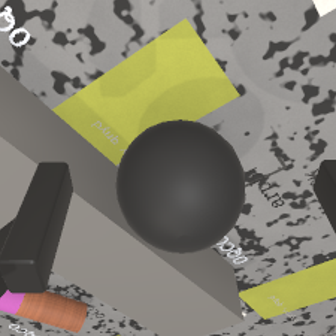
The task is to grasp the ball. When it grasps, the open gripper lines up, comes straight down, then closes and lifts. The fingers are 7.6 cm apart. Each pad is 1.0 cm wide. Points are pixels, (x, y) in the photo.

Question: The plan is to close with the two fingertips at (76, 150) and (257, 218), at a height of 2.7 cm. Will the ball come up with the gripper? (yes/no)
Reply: yes
